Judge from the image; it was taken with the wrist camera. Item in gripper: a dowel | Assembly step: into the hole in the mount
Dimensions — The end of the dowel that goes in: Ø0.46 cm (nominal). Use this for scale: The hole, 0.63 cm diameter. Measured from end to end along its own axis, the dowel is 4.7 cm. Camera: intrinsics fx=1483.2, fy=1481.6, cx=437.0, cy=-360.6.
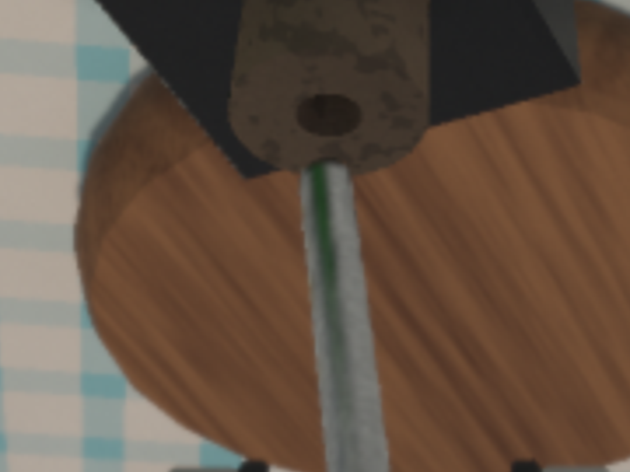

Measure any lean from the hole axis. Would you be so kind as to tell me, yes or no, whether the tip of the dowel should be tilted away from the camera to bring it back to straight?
Yes
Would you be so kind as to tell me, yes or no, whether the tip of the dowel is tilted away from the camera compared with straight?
No
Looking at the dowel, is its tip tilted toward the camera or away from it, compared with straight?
toward
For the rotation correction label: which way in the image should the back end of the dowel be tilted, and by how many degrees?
Left, 10°
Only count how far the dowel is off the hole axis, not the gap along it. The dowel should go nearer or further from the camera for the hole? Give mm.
Further, 3.1 mm.
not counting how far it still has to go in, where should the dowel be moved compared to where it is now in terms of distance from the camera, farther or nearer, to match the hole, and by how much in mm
farther, 3.1 mm
